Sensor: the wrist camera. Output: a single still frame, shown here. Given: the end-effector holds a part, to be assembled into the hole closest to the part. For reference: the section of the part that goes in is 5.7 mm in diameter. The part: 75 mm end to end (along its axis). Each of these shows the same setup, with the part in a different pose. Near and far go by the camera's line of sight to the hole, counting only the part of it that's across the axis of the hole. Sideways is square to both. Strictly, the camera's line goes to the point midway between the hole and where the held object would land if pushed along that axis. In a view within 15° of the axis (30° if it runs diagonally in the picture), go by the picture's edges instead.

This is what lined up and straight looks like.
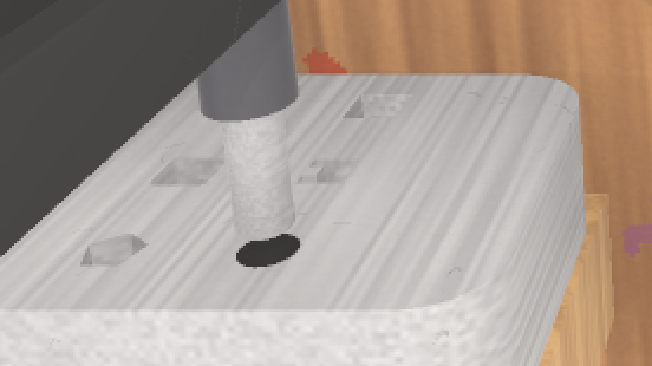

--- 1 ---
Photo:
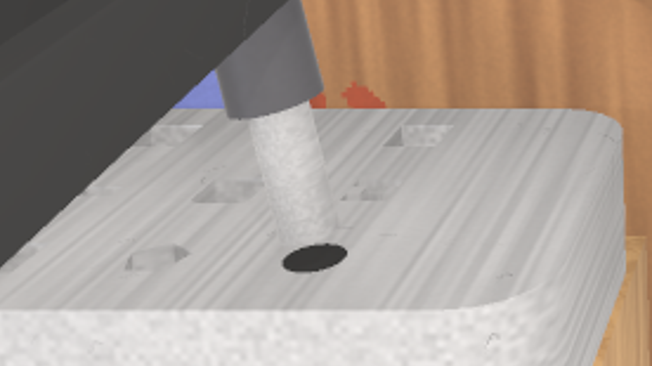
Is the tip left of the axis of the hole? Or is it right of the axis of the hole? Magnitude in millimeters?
Left, 0.3 mm
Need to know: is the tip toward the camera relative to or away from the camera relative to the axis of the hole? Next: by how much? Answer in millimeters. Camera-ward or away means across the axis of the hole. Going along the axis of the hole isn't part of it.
Toward, 1.1 mm

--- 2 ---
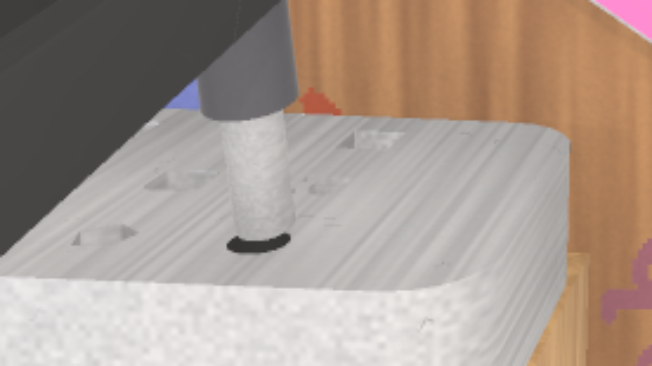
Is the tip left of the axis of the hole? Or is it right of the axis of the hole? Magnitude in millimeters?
Right, 0.6 mm
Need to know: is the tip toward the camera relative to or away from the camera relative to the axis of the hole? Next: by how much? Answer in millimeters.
Toward, 2.0 mm

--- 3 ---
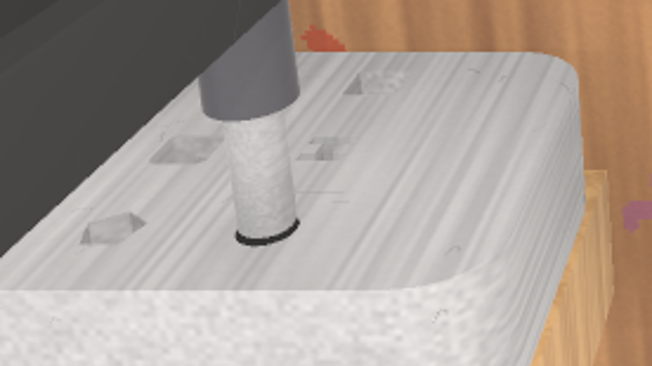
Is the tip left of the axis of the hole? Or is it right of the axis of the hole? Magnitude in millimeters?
Right, 0.1 mm
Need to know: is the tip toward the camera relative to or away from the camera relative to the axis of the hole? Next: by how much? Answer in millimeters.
Away, 0.1 mm

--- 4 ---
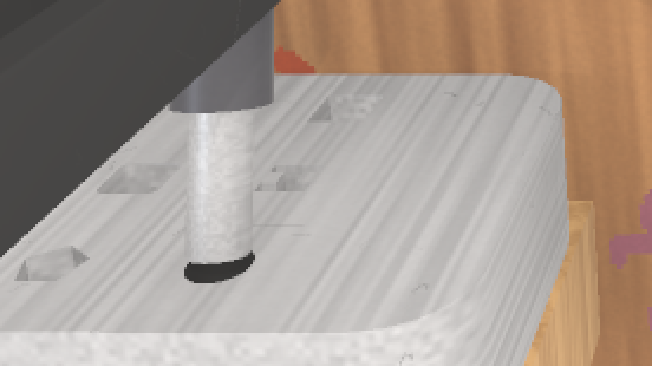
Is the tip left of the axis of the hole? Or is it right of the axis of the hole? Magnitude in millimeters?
0.0 mm
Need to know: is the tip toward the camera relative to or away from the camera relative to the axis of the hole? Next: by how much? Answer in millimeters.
0.0 mm

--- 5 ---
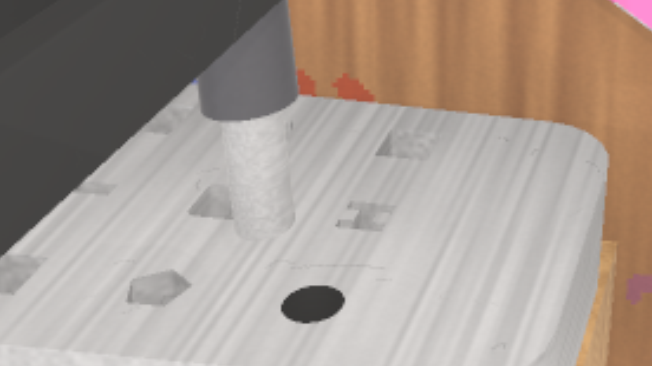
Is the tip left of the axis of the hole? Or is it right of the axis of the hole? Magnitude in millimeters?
Left, 4.7 mm

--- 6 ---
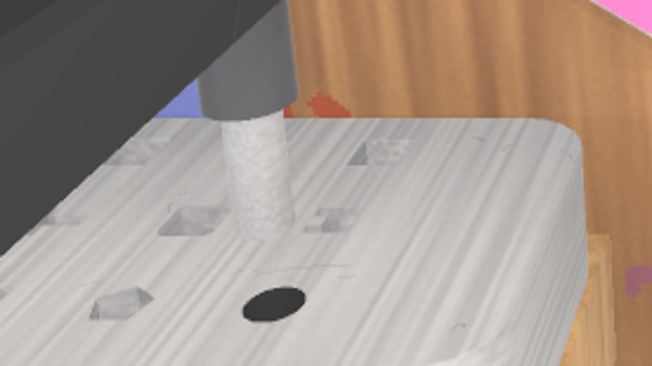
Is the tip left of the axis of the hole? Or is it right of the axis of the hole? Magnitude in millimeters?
Right, 0.1 mm
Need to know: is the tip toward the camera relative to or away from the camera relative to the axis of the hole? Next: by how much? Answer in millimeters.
Away, 0.2 mm

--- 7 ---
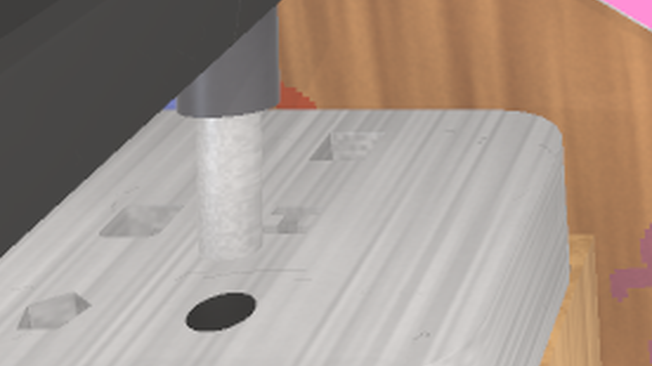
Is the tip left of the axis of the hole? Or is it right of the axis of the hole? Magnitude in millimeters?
Right, 1.5 mm
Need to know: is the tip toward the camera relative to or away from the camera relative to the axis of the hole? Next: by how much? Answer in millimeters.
Away, 3.2 mm
